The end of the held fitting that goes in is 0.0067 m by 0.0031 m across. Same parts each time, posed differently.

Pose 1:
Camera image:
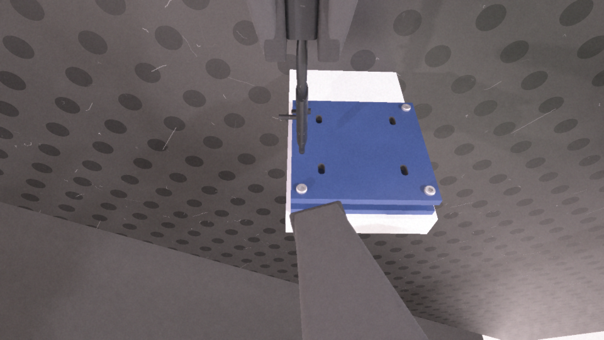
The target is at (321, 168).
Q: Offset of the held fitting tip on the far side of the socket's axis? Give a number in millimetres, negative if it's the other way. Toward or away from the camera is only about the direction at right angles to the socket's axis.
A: 5.4
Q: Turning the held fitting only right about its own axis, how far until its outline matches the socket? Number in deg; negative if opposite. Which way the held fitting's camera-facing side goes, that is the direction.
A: 2

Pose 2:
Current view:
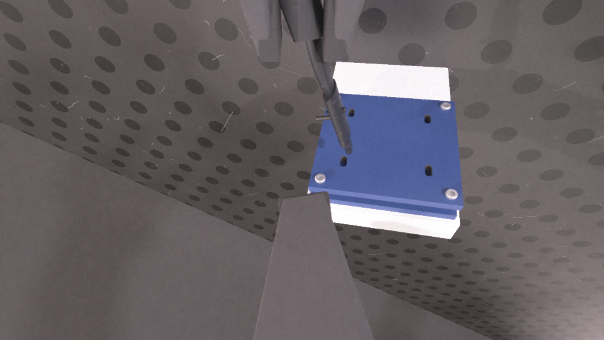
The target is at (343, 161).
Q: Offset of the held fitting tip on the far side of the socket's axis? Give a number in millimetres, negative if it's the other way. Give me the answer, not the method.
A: -1.9
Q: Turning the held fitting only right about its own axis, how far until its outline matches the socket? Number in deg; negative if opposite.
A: 0

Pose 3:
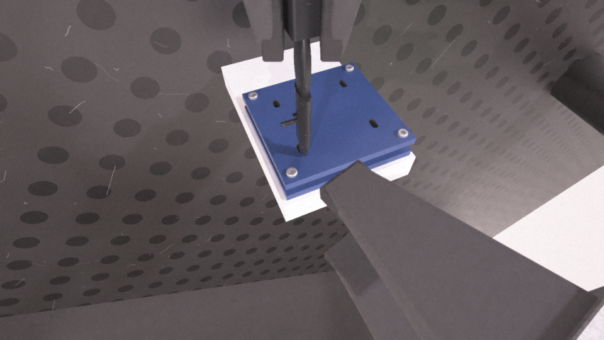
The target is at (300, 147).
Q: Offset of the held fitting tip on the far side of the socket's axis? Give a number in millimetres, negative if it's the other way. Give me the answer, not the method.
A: -3.8
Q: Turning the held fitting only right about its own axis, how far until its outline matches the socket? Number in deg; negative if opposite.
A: 2

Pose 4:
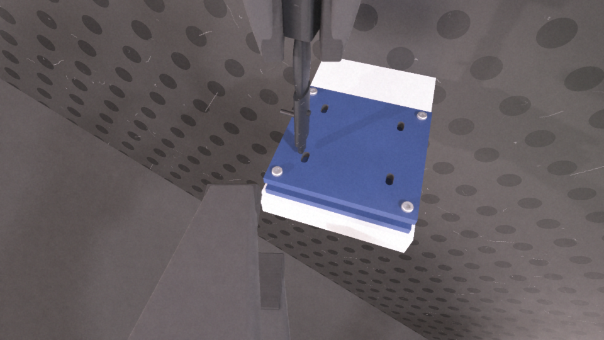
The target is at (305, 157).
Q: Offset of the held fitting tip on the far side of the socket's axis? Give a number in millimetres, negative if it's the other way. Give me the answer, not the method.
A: 3.2
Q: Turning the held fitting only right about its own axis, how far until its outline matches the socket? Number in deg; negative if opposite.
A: 4

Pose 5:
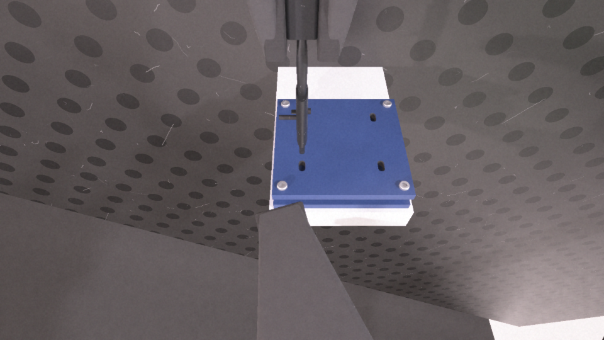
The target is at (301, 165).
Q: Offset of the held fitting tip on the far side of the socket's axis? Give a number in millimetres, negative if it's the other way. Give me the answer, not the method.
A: 0.0
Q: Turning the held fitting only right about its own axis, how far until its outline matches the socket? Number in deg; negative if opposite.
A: 0

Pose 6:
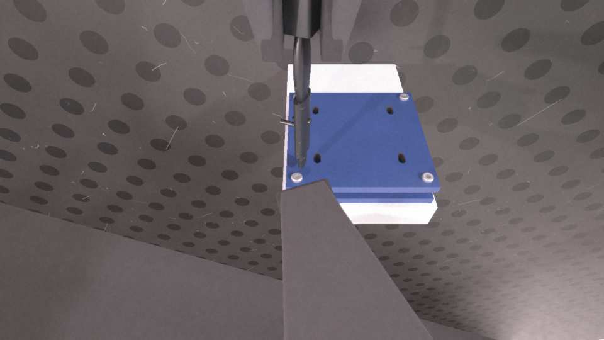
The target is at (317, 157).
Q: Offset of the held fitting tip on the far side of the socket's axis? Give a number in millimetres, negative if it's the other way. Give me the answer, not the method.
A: -7.4
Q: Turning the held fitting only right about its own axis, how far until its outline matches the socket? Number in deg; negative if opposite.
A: 22

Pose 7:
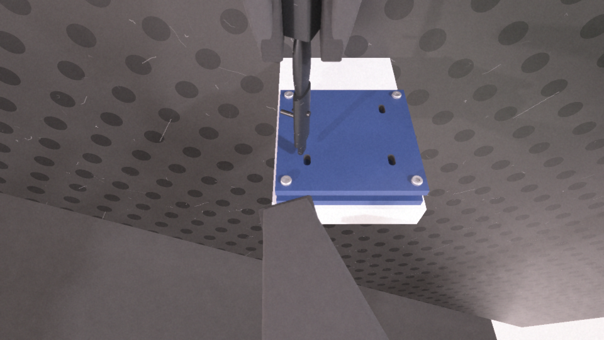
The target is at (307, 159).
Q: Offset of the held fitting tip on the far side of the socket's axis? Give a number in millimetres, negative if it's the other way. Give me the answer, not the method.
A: 3.2
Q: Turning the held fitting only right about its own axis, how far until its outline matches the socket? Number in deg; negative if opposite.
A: 24

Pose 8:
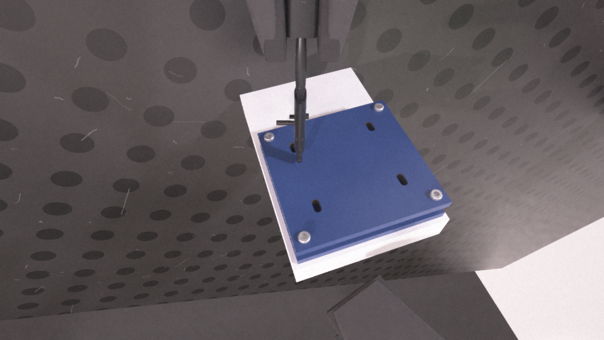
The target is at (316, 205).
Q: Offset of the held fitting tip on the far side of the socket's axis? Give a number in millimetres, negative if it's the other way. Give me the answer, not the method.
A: 26.9
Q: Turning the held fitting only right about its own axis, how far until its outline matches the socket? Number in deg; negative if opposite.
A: 18
